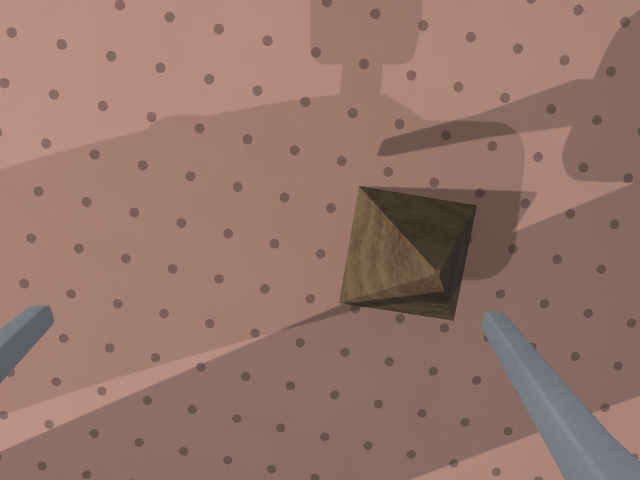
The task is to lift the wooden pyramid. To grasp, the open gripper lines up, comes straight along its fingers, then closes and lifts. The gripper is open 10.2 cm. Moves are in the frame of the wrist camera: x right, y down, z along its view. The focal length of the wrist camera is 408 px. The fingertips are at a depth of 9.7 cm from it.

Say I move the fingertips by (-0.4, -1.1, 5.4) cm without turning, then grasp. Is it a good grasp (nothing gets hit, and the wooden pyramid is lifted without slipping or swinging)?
No

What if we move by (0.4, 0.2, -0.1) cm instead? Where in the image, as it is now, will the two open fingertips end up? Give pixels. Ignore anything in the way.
(68, 323) and (502, 329)
